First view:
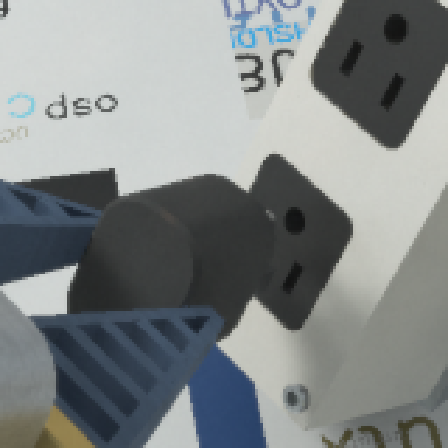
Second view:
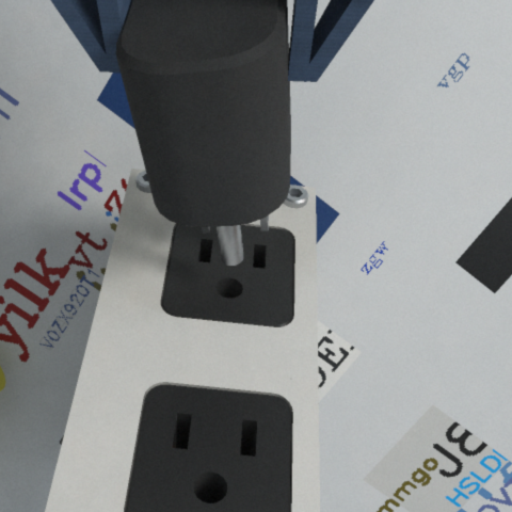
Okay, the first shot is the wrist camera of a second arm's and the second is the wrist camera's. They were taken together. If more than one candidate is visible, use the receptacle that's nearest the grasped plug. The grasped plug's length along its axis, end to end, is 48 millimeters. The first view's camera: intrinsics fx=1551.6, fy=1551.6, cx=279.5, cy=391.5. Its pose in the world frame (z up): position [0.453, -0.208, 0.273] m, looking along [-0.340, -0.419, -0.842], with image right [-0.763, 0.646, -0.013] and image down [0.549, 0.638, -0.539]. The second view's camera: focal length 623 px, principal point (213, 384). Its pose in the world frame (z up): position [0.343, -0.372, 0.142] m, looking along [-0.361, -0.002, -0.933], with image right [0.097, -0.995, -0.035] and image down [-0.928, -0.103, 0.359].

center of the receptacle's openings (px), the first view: (283, 242)
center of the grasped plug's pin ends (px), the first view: (256, 242)
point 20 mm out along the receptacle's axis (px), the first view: (223, 249)
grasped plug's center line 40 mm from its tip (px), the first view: (152, 279)
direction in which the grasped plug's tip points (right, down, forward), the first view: [0.50, -0.26, 0.83]
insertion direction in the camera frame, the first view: [0.64, -0.15, 0.76]
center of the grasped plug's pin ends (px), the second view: (234, 239)
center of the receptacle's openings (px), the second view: (231, 269)
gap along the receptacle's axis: 9.8 mm
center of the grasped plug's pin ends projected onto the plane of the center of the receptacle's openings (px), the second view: (230, 272)
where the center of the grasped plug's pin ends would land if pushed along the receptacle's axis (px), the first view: (285, 239)

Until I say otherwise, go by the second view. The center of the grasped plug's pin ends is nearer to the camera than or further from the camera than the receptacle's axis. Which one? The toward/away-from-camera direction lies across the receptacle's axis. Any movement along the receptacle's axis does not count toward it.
nearer

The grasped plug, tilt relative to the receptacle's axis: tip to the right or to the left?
right

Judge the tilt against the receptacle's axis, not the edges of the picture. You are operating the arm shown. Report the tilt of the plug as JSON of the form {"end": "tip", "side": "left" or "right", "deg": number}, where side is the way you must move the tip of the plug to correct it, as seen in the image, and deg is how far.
{"end": "tip", "side": "left", "deg": 11}

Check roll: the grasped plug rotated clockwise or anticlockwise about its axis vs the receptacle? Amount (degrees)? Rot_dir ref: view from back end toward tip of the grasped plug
0 deg

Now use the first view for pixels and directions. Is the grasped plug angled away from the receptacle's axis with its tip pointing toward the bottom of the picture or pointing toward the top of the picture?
up

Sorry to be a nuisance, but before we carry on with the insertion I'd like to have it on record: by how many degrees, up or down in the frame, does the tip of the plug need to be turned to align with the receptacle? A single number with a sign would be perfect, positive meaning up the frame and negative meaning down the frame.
-7°
